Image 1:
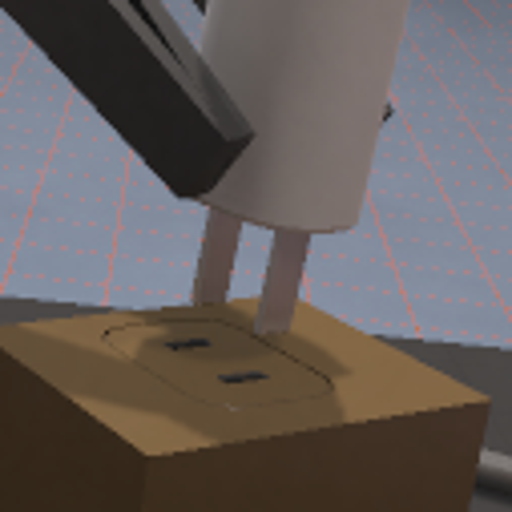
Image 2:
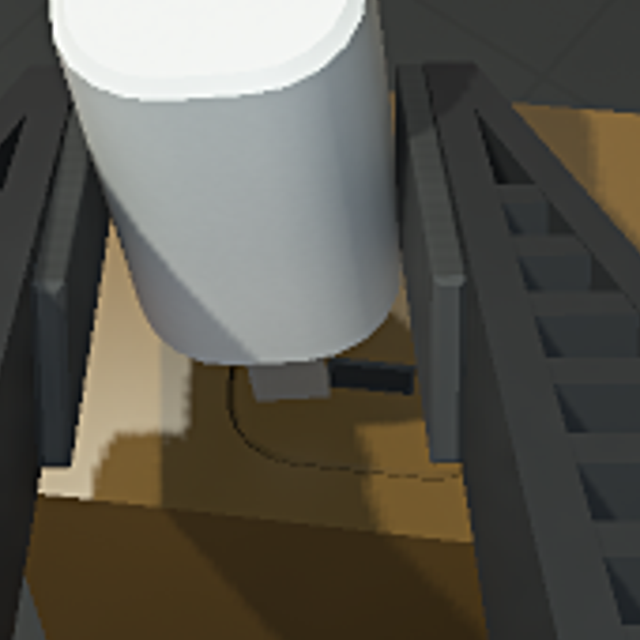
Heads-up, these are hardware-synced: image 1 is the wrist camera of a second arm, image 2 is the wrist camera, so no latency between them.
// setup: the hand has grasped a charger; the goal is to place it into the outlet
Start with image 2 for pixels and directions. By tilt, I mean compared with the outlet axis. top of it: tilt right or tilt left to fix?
right

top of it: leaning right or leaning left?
left

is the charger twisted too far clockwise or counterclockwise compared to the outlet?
counterclockwise

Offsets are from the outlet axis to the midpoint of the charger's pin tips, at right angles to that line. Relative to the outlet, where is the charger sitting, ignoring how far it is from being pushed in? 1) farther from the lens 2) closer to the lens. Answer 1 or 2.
2

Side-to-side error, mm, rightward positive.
-8 mm

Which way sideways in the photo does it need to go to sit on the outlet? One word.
right

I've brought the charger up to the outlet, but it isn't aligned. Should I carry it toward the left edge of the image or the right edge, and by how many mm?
The right edge, 8 mm
